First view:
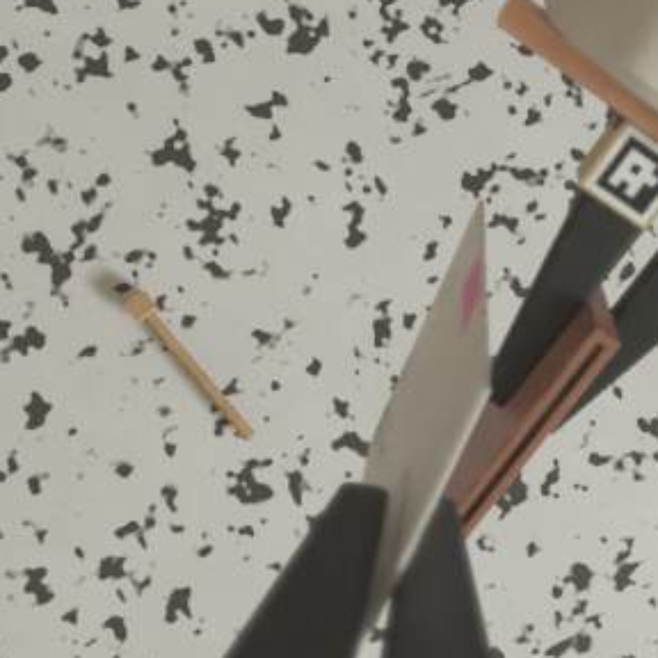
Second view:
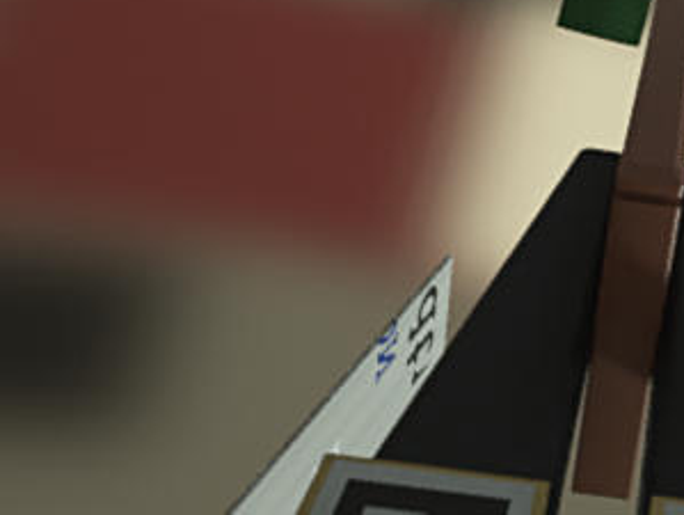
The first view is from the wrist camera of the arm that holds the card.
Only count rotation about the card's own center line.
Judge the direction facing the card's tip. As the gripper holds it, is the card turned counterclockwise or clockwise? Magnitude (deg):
counterclockwise, 13°

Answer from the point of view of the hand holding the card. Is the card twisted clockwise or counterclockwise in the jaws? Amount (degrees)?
clockwise, 13°

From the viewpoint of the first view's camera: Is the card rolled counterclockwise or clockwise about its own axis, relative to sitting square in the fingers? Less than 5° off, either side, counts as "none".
clockwise

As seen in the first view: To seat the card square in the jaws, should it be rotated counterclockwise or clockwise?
counterclockwise

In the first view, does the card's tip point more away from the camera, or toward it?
away
